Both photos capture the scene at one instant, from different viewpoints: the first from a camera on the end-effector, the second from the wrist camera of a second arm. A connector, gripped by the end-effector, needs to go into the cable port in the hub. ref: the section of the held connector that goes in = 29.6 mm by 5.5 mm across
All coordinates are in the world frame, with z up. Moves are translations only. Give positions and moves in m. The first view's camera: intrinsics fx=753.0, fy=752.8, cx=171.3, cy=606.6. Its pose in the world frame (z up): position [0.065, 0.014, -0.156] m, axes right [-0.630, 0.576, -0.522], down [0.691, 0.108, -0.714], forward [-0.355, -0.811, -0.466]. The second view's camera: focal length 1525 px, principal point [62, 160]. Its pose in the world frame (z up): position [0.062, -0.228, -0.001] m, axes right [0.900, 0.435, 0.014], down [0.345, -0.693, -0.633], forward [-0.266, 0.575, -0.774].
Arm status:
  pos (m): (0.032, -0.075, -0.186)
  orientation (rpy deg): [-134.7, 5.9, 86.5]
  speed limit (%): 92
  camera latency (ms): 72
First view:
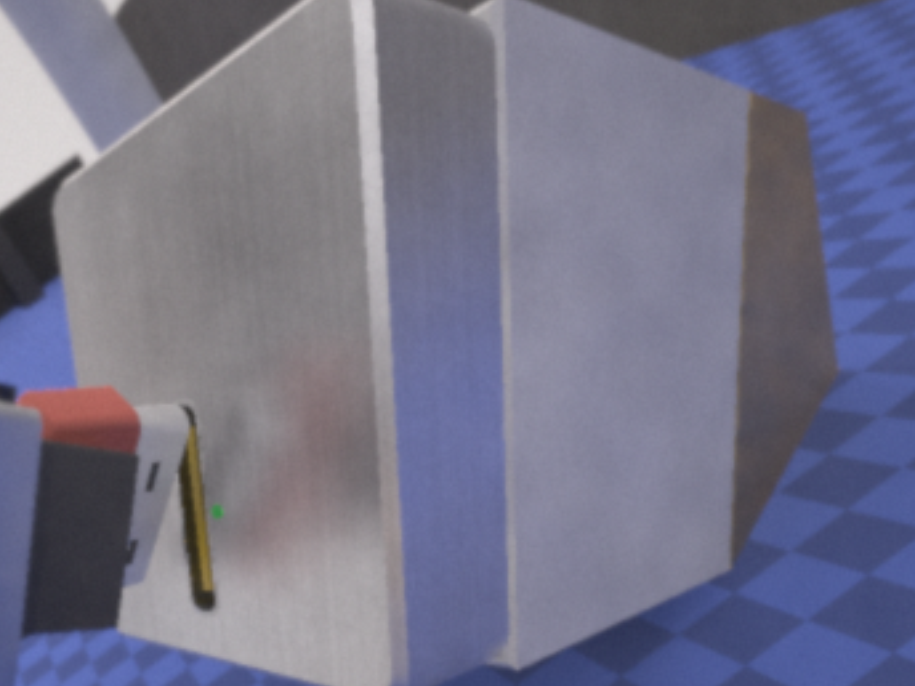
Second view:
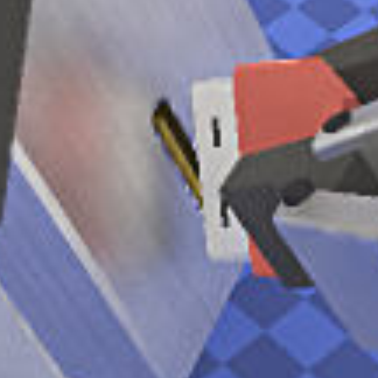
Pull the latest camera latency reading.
72 ms
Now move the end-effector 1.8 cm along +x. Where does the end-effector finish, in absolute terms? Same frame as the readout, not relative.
(0.050, -0.075, -0.186)
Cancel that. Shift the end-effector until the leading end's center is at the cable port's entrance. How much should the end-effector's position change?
(-0.003, 0.002, -0.004)
